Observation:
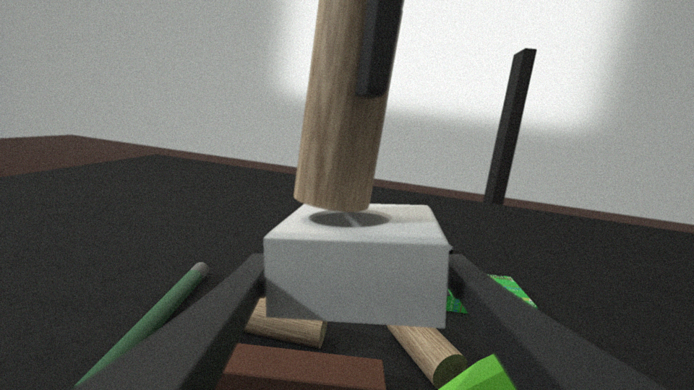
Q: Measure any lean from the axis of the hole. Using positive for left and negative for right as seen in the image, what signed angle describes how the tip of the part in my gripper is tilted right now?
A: 9°
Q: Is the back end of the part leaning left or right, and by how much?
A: Right, 9°
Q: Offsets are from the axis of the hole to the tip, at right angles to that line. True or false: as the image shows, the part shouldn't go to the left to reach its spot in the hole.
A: True
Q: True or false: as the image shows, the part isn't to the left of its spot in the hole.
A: False
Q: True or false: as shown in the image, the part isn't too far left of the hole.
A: False
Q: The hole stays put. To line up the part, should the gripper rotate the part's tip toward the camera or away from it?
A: Rotate the tip 4° toward the camera.
